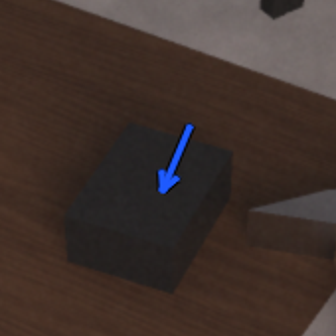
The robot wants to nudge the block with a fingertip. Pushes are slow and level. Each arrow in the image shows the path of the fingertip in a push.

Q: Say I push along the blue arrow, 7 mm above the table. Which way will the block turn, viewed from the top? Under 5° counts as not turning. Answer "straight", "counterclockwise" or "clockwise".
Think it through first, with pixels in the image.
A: The push goes from (189, 126) to (162, 189).
In the image, it goes mostly down.
The center of mass is at (150, 206). Projected to the push's height, it's at (150, 218).
The push's line passes through the center of mass.
Pushing down, through the center of mass, slides it with almost no turn.
Answer: straight
